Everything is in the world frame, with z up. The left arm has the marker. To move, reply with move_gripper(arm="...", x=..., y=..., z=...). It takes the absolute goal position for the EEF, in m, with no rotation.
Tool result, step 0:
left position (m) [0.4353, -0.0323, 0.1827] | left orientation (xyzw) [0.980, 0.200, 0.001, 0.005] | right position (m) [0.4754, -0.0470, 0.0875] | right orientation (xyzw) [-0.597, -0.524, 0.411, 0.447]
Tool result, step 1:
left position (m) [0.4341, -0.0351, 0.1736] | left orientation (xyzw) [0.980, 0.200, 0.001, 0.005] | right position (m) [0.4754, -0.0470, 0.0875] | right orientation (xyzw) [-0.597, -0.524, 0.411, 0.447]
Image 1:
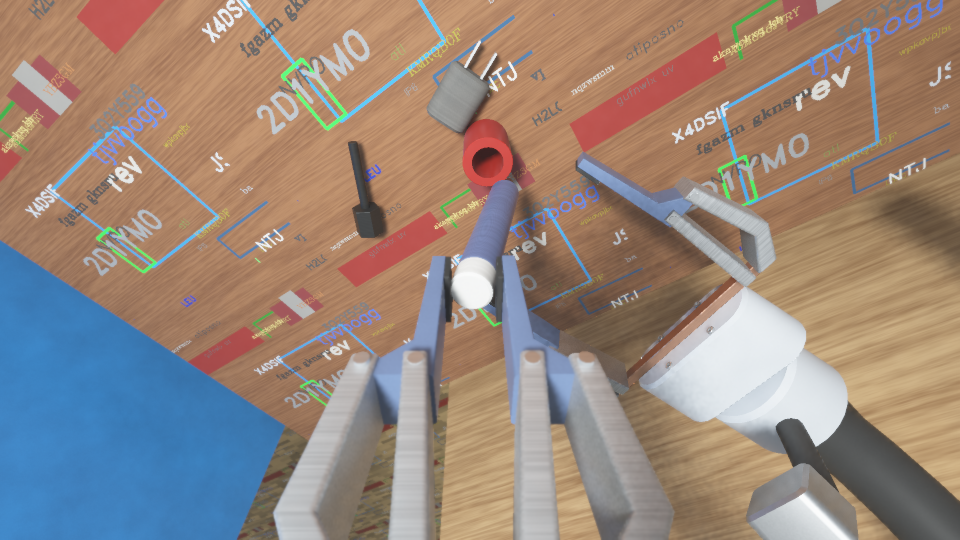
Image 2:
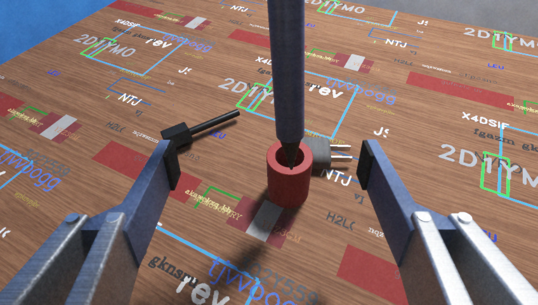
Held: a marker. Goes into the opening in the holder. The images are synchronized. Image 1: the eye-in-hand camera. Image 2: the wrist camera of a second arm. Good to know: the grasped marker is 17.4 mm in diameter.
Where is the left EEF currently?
[0.4341, -0.0351, 0.1736]
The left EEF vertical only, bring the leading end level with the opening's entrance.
move_gripper(arm="left", x=0.4341, y=-0.0351, z=0.1671)
